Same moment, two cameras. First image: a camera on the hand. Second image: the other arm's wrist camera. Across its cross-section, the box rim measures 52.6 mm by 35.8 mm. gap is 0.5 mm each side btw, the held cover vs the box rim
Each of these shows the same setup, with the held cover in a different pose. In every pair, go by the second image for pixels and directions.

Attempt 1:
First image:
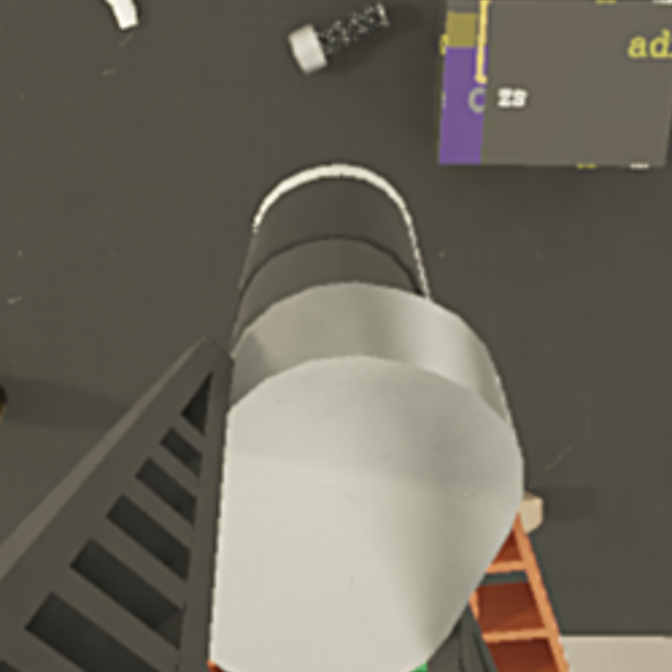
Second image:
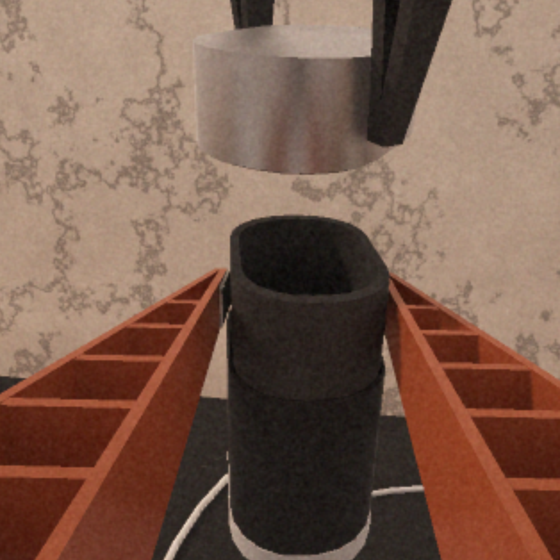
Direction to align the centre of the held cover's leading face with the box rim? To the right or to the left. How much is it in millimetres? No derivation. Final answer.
Left, 0.3 mm

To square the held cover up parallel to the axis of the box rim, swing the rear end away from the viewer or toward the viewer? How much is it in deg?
Away, 4 deg

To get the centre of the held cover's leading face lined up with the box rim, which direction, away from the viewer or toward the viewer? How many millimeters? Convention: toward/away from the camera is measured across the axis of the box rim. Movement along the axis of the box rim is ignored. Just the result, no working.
Toward, 7.4 mm

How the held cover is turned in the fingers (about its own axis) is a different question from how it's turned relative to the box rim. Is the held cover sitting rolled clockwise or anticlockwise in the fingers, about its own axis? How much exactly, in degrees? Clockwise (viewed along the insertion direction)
Anticlockwise, 30 deg

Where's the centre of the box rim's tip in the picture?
x=304, y=251

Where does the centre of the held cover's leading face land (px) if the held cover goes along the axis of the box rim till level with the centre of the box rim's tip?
x=306, y=240

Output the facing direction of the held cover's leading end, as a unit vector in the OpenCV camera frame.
[-0.04, 0.90, 0.44]

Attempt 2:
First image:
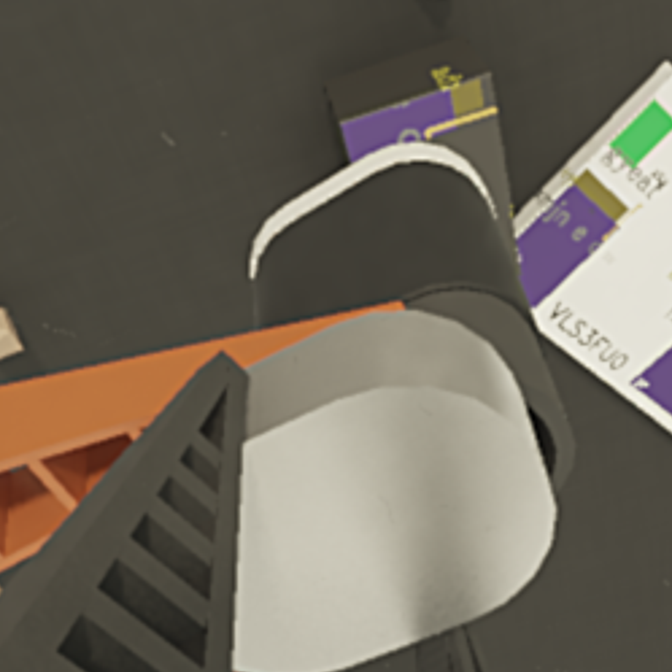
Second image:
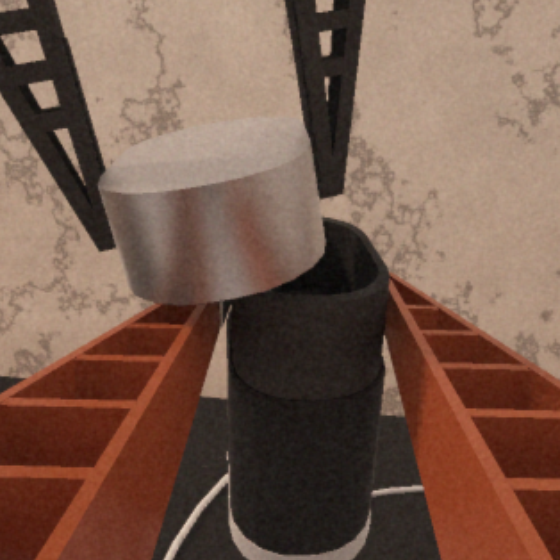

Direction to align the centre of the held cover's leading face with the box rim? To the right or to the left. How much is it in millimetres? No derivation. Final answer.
Right, 17.6 mm

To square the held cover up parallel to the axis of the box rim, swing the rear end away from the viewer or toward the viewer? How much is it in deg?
0 deg

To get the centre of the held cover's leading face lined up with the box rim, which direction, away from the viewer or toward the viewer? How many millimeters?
Away, 7.5 mm

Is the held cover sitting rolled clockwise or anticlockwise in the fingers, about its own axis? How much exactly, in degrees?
Clockwise, 12 deg

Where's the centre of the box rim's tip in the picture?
x=304, y=251

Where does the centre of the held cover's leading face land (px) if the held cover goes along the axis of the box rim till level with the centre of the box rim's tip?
x=230, y=263

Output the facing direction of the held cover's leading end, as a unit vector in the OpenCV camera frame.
[0.15, 0.91, 0.38]

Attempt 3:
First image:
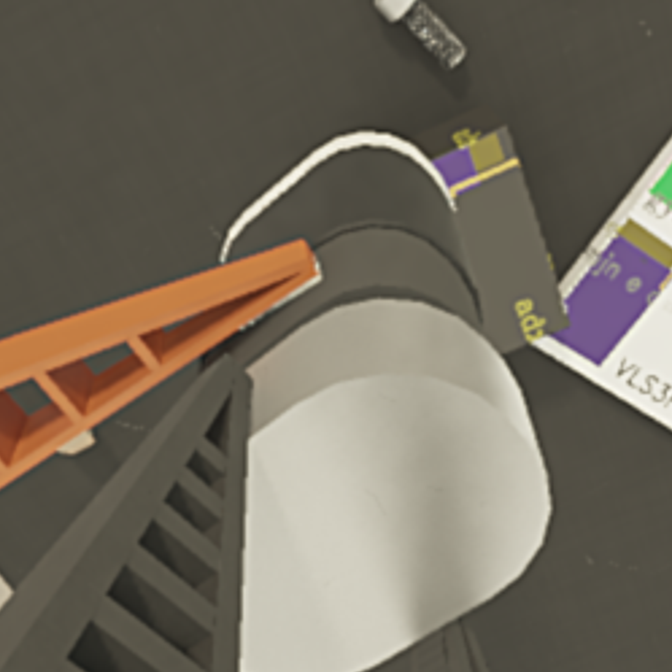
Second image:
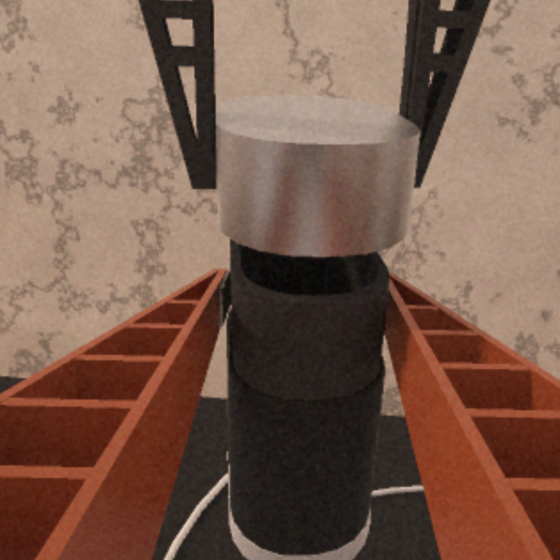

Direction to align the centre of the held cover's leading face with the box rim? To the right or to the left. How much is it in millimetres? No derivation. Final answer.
0.0 mm

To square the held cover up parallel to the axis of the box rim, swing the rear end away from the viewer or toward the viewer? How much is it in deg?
0 deg

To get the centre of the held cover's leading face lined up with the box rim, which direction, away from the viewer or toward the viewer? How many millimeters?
0.0 mm

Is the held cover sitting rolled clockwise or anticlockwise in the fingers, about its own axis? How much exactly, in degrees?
0 deg

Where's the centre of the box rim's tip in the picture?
x=304, y=251

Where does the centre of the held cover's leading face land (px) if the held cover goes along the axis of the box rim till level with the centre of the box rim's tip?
x=304, y=251

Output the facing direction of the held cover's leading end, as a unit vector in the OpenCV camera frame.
[-0.03, 0.93, 0.38]
